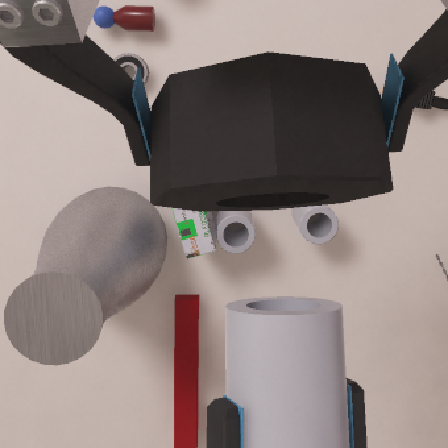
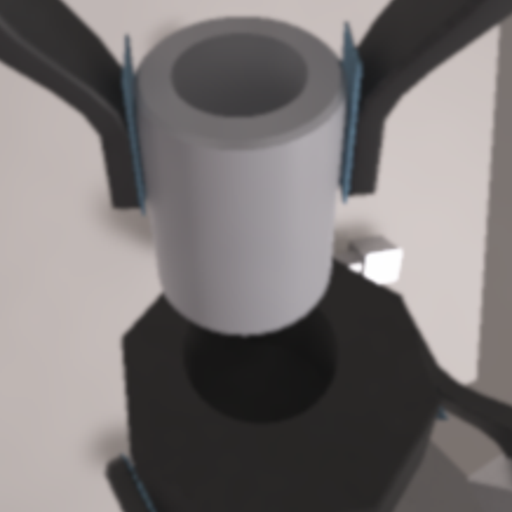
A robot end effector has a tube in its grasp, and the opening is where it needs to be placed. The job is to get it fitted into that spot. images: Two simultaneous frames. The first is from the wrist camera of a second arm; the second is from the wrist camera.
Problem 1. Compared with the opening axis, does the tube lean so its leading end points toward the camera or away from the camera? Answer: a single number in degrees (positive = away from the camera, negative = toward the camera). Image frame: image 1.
-3
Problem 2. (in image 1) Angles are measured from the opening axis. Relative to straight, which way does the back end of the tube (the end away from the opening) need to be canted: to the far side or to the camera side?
Camera side
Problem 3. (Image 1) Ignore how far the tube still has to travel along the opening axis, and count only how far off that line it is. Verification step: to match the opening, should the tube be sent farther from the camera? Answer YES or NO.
NO
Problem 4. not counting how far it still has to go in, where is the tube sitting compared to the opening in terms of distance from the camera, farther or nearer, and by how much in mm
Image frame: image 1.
farther, 4 mm
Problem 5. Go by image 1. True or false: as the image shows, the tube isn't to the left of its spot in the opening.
True
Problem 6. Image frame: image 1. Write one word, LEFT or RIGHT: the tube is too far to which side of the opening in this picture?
RIGHT
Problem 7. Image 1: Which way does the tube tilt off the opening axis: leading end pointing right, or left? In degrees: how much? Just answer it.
3° right
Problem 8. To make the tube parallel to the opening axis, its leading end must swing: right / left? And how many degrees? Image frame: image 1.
3° left
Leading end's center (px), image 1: (283, 304)
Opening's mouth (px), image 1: (272, 200)
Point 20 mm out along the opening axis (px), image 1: (277, 270)
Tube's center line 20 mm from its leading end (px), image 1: (285, 380)
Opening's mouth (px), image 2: (260, 349)
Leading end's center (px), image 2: (243, 261)
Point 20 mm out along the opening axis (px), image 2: (259, 299)
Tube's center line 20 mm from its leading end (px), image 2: (241, 189)
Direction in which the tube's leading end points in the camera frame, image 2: [0.04, 0.73, 0.68]
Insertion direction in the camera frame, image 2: [0.05, 0.68, 0.73]
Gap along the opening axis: 30 mm
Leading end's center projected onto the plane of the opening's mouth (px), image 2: (246, 339)
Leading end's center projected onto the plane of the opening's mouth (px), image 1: (276, 201)
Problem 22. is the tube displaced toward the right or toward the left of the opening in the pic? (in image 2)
toward the left
